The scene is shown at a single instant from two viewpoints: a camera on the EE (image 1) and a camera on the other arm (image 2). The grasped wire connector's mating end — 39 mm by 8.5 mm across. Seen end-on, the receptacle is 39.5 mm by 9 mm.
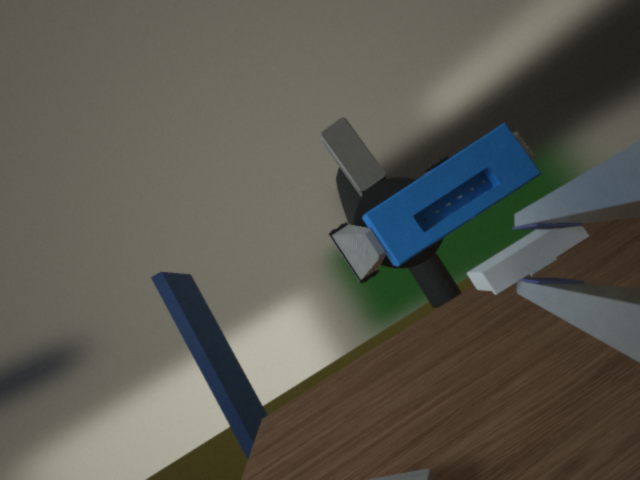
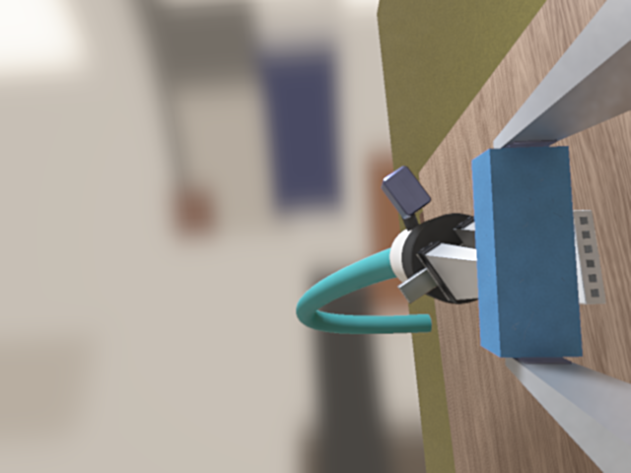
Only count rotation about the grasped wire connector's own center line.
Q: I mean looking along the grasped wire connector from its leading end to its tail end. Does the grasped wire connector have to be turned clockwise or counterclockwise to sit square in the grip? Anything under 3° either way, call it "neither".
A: counterclockwise

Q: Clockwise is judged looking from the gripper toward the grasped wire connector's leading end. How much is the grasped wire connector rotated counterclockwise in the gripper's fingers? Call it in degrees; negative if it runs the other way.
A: 31.2

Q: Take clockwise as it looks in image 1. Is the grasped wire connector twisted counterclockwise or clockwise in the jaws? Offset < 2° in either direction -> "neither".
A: counterclockwise

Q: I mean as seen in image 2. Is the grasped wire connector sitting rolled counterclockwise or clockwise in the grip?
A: clockwise
